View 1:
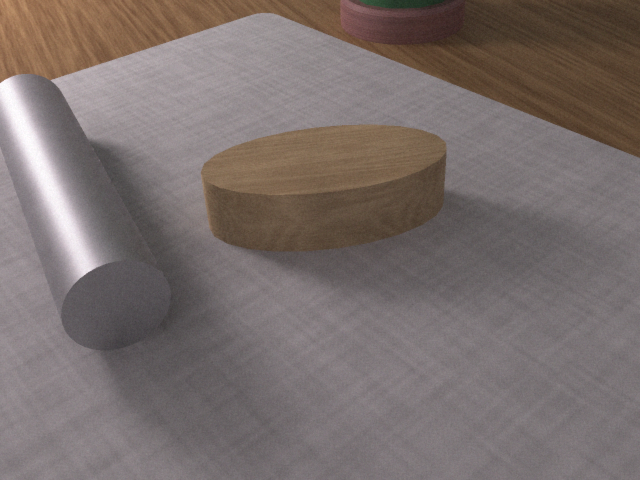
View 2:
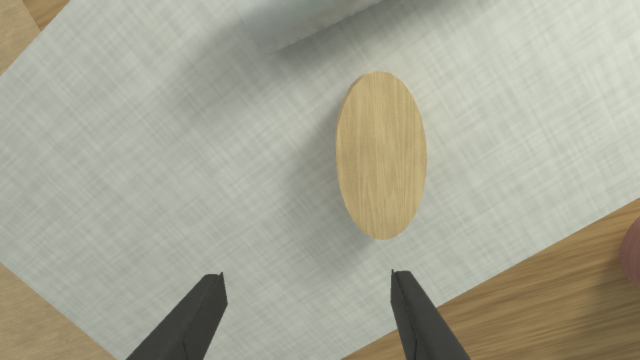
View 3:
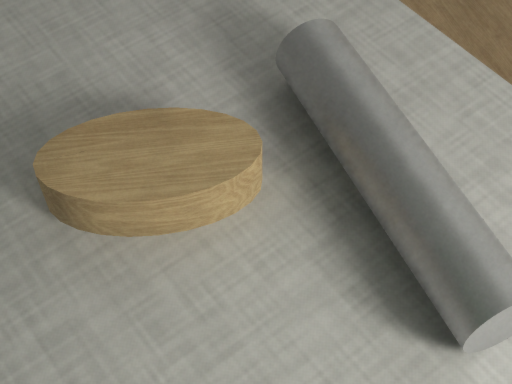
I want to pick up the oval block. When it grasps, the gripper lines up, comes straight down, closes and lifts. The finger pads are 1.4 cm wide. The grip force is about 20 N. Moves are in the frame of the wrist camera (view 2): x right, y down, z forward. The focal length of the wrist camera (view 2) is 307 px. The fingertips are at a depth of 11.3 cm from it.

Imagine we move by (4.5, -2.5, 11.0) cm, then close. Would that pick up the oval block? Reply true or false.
true

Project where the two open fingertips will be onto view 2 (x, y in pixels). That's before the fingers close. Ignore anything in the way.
(333, 200) and (418, 198)
